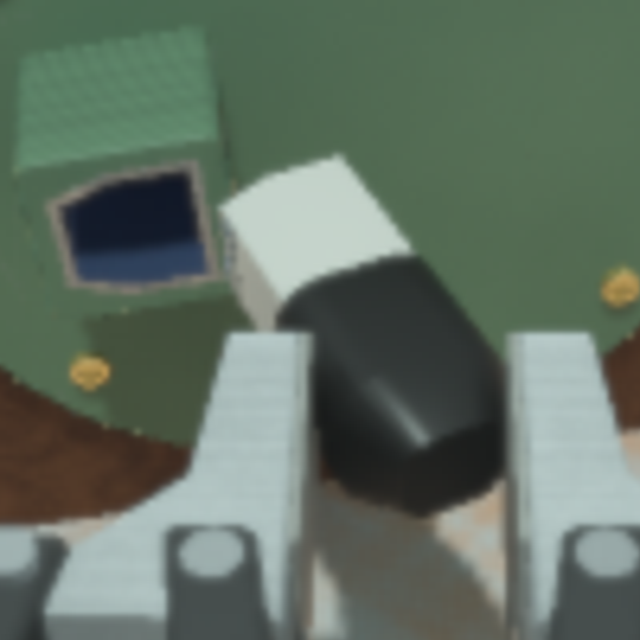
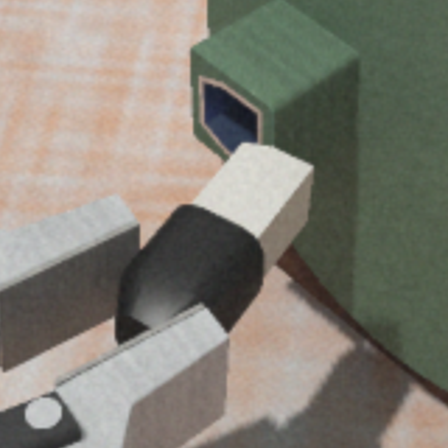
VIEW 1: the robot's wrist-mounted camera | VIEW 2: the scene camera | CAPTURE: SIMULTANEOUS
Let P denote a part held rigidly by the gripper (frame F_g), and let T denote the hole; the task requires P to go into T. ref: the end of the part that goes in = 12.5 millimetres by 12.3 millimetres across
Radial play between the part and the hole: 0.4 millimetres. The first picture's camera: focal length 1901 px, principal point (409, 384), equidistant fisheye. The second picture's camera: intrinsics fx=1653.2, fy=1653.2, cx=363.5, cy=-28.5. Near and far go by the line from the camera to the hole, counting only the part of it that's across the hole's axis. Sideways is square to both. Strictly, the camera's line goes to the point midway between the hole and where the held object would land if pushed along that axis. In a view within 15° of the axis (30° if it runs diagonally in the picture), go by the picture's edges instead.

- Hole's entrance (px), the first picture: (133, 233)
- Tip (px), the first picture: (281, 224)
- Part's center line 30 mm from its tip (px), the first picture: (418, 419)
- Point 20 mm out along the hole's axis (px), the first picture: (141, 372)
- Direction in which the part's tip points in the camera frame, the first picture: [-0.43, -0.61, 0.66]
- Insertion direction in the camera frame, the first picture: [-0.14, -0.68, 0.71]
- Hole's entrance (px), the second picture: (230, 123)
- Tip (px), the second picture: (276, 176)
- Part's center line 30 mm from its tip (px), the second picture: (170, 309)
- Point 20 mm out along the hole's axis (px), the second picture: (132, 184)
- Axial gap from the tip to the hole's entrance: 3.2 mm
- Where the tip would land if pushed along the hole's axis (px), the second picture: (291, 166)
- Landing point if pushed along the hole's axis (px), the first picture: (278, 203)
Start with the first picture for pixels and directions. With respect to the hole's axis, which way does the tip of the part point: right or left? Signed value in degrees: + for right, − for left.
-17.5
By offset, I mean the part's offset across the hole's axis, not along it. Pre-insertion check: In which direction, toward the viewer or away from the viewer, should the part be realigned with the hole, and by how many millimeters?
Away from the viewer, 1.8 mm
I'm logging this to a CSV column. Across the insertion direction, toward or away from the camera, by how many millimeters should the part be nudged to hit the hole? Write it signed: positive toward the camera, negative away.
-1.8
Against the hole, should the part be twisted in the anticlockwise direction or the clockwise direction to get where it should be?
anticlockwise
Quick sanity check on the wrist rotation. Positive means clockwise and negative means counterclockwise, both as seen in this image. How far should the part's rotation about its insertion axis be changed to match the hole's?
-4.6°
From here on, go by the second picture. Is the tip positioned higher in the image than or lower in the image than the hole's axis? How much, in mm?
Lower, 11.0 mm
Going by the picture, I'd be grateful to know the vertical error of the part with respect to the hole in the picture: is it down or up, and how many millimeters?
Down, 11.0 mm
